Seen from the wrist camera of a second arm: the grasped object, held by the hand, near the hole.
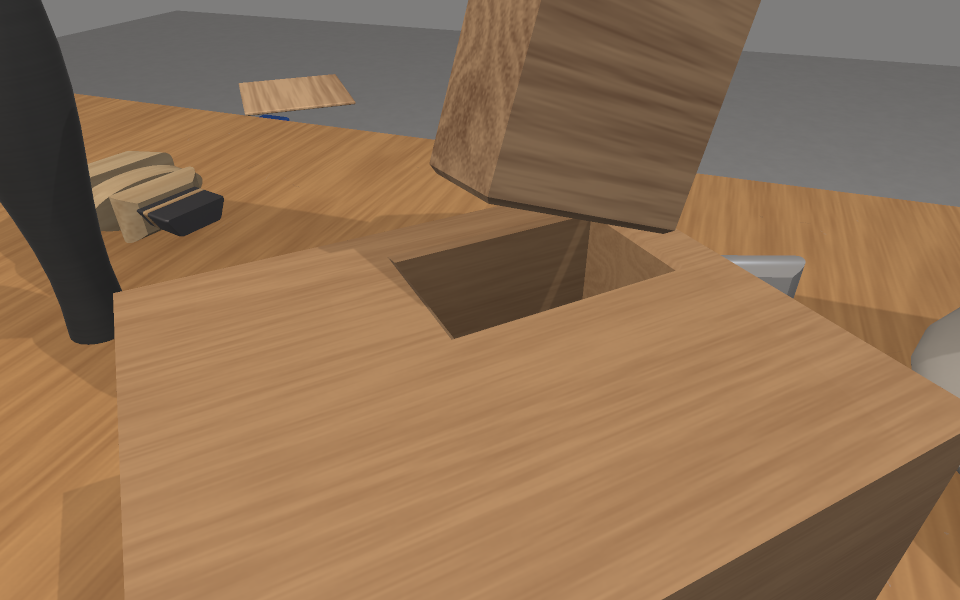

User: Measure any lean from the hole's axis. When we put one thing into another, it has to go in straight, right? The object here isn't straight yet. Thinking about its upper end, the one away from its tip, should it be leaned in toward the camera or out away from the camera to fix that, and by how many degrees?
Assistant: In toward the camera, 17 degrees.
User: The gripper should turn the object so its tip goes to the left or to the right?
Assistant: So the tip goes to the right.
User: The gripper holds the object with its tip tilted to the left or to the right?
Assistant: The tip is tilted to the left.
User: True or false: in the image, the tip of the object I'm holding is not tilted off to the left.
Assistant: False
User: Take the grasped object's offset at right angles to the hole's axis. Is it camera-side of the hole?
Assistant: No.
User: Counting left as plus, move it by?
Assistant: 3 mm
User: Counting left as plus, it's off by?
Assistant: -3 mm
